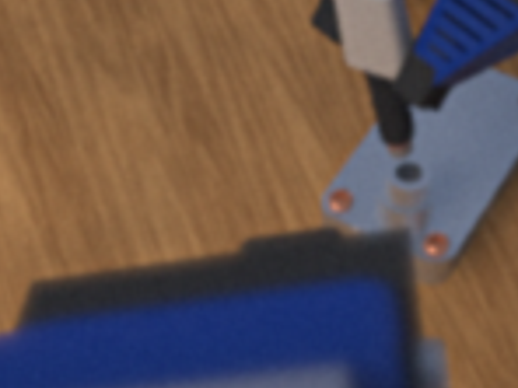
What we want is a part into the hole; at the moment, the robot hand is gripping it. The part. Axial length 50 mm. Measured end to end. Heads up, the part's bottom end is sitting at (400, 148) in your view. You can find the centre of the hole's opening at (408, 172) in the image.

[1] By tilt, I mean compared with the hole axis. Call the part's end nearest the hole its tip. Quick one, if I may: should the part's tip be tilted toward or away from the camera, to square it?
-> Toward

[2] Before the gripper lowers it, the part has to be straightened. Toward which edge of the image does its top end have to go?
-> Right

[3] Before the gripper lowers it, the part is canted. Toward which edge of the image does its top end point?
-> Left

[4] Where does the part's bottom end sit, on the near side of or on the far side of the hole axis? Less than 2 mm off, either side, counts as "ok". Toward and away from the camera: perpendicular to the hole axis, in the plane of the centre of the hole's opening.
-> Near side

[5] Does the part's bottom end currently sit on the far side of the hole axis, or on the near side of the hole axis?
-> Near side
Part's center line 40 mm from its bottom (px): (374, 21)
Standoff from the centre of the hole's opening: 15.5 mm
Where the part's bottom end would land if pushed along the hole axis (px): (396, 191)
